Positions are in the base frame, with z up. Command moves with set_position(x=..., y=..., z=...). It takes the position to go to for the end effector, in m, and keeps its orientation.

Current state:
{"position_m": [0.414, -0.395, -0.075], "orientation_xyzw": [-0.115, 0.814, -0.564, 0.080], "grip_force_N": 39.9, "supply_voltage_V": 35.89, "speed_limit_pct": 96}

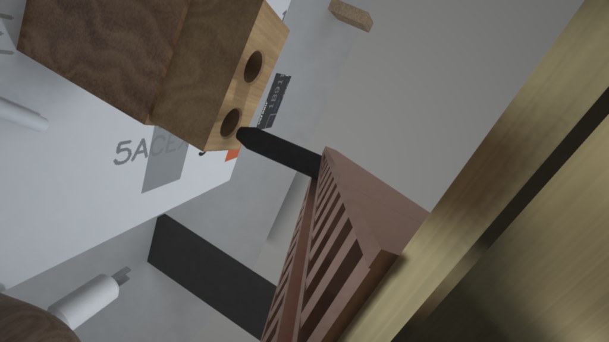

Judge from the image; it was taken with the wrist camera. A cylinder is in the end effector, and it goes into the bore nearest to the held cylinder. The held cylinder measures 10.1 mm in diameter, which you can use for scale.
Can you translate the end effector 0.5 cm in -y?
set_position(x=0.414, y=-0.400, z=-0.075)
